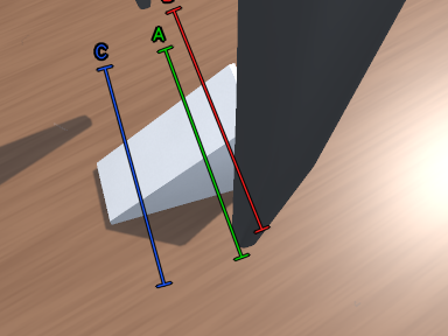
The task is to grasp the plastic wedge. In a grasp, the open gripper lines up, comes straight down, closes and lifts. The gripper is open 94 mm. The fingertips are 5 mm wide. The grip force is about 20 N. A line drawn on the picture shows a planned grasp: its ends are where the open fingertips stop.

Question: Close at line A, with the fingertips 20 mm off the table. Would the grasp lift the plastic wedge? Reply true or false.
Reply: true
